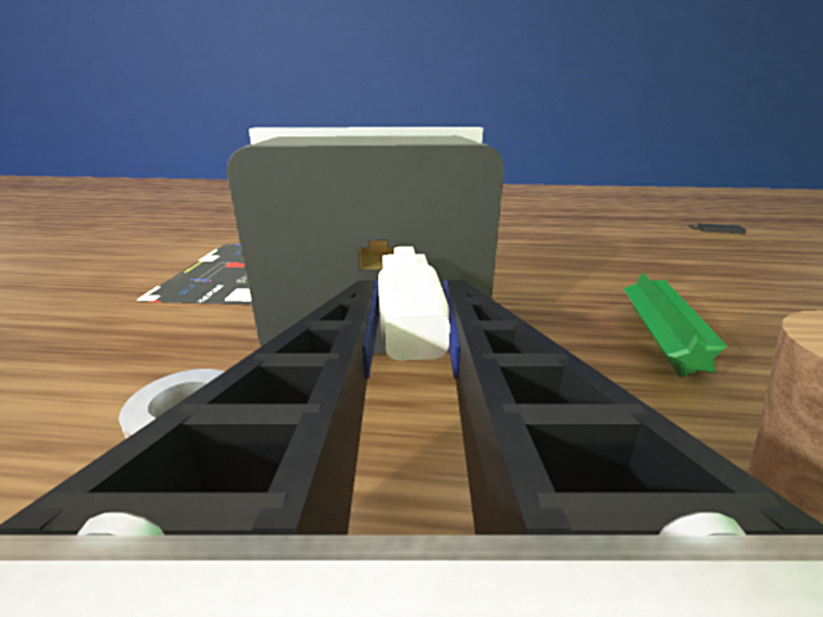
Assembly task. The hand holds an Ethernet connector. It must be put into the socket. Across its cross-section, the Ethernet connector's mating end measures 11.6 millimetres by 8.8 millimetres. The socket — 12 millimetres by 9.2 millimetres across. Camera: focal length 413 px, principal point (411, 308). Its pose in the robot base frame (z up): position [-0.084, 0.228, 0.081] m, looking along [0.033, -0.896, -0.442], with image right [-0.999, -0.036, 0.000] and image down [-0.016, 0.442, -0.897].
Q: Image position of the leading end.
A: (403, 265)
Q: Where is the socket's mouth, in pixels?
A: (378, 258)
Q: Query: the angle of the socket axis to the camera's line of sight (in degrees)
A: 19°
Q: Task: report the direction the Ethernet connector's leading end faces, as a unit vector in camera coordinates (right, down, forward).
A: [-0.08, -0.45, 0.89]
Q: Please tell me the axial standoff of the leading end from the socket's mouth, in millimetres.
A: 11.3 mm
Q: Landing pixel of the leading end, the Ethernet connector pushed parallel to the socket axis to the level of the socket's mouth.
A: (401, 253)
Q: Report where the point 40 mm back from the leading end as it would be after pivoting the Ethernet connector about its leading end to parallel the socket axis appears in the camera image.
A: (417, 334)
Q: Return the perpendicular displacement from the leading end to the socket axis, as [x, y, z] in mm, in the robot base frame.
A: [7.0, 0.9, -1.6]
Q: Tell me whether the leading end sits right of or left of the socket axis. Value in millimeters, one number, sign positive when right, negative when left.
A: 7.2
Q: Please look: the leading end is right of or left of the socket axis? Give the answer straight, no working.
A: Right
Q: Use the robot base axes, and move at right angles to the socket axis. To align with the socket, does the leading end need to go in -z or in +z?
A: -z
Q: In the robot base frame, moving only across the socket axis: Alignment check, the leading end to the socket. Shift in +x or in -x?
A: +x
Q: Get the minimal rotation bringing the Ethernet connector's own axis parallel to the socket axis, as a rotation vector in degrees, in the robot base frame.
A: [0, 0, 0]
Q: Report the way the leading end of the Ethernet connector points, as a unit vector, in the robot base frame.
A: [0.12, -0.99, 0.01]
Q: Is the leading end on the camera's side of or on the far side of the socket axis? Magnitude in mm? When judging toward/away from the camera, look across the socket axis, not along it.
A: Camera's side, 0.9 mm
